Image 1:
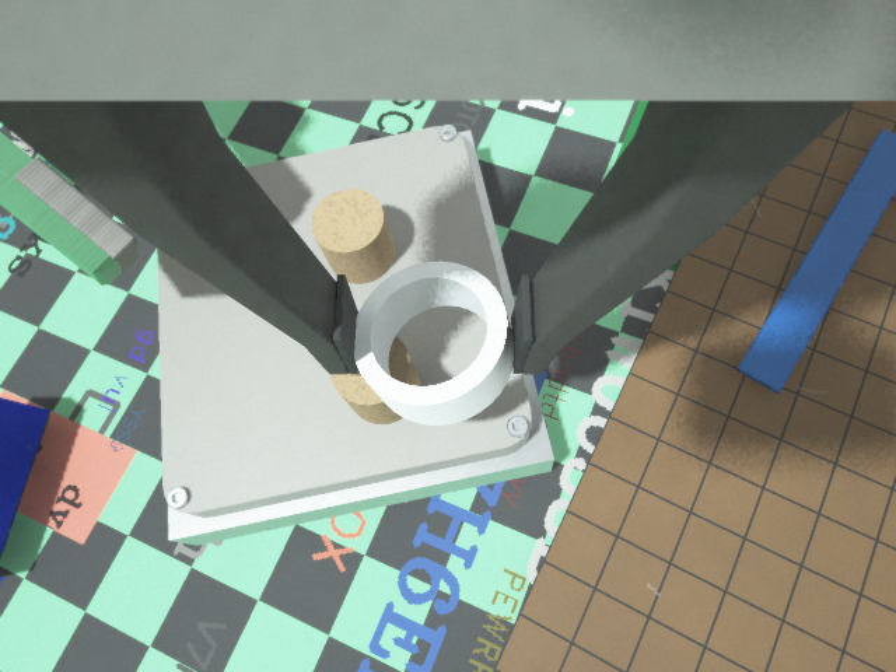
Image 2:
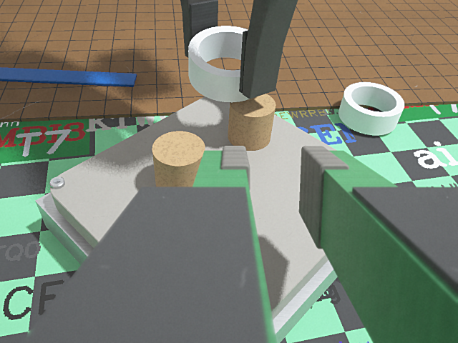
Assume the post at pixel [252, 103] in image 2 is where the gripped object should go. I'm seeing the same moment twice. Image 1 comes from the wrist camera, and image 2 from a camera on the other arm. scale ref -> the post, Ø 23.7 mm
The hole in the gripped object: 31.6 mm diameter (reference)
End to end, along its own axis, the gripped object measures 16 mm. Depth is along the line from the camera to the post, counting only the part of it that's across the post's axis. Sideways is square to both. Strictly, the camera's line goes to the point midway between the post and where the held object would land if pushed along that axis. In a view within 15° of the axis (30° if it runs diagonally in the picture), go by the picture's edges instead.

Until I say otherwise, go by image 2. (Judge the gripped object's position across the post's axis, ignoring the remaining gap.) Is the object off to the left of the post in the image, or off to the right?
It's off to the left.
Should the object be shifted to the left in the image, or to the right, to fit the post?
It should be shifted to the right.
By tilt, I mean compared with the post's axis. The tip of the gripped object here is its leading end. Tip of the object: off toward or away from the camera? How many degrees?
Away, 8°
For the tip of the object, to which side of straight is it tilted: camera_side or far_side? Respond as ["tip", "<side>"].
["tip", "far_side"]
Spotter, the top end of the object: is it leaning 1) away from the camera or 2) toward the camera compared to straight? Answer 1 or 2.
2
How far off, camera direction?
16 mm too far from the camera.
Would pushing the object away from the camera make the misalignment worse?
Yes
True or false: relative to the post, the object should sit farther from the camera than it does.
False
